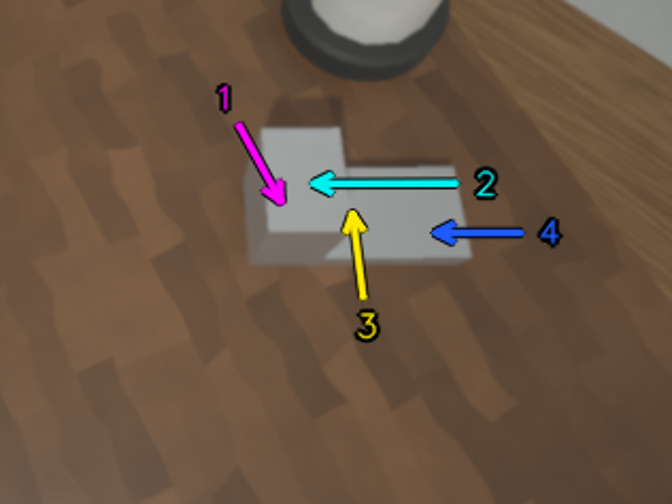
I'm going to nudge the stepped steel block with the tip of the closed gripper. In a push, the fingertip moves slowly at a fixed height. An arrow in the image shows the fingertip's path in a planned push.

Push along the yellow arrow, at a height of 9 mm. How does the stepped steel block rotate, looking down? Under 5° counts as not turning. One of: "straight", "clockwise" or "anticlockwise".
anticlockwise
